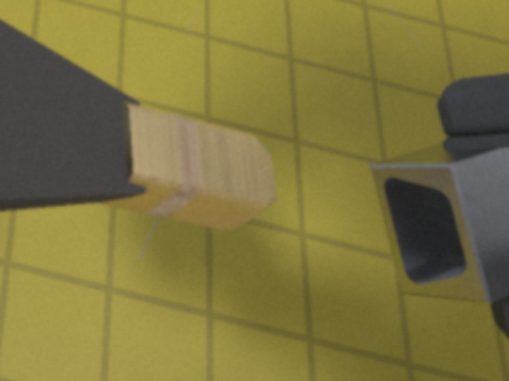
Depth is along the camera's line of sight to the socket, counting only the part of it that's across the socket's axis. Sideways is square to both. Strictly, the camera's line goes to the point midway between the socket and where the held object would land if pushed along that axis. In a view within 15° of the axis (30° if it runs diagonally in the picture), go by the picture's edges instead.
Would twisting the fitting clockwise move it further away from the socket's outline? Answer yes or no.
No

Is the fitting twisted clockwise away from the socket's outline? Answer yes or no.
No

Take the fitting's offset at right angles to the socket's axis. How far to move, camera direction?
4.1 mm toward the camera.

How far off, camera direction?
4.1 mm too far from the camera.

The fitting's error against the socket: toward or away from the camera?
Away

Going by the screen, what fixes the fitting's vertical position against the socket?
Bring it lower

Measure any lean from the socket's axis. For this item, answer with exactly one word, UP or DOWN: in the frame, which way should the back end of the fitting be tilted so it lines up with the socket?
DOWN

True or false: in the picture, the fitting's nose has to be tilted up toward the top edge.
True

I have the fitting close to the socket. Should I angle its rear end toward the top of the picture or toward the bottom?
Bottom
